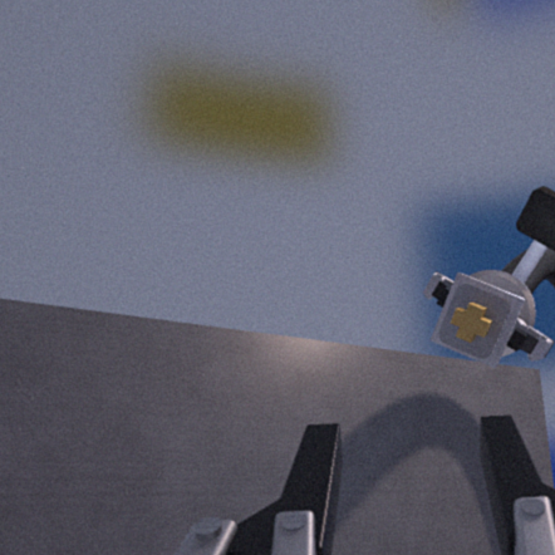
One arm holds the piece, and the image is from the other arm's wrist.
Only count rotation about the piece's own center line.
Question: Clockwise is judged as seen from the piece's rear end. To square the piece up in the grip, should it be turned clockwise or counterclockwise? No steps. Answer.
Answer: Counterclockwise

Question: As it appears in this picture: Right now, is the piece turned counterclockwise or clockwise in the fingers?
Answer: Counterclockwise

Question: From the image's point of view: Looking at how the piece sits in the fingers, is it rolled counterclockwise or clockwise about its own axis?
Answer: Counterclockwise

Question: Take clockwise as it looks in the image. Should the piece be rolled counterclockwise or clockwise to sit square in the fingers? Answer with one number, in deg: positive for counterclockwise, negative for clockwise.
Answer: -8
